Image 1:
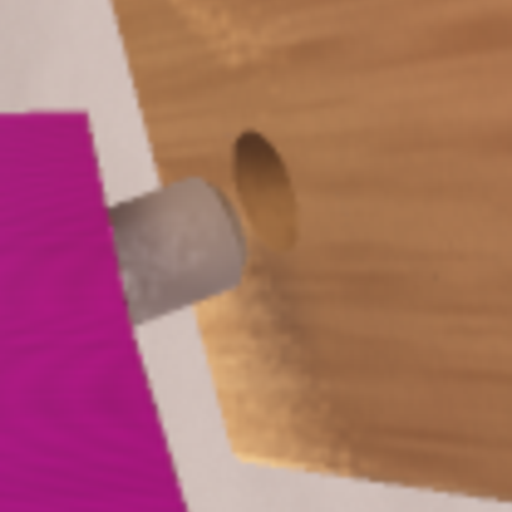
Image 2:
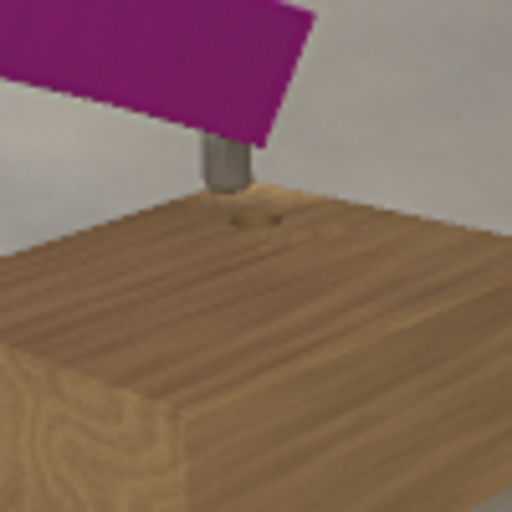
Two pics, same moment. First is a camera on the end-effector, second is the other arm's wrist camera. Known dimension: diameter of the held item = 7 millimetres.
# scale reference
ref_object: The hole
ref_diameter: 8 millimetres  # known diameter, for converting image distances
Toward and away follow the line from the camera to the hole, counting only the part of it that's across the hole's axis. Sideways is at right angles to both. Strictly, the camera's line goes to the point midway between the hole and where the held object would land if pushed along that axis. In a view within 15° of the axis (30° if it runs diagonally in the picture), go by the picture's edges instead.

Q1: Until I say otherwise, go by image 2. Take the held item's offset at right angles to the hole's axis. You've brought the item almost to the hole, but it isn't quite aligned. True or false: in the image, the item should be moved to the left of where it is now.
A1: False

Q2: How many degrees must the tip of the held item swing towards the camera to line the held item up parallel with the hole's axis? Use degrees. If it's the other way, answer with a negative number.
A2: -6

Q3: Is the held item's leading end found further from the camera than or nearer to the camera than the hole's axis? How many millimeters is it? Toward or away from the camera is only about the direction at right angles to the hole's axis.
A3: 3 mm nearer
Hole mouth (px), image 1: (265, 191)
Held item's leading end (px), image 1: (227, 226)
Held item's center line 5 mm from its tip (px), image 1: (157, 252)
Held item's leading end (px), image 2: (227, 190)
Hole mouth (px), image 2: (255, 220)
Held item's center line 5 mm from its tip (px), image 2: (227, 157)
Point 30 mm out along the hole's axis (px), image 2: (252, 22)
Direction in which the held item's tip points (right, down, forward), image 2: [0.06, 0.98, 0.21]
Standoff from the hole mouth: 6 mm
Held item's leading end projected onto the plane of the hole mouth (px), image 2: (228, 227)
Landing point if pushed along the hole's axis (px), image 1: (304, 203)
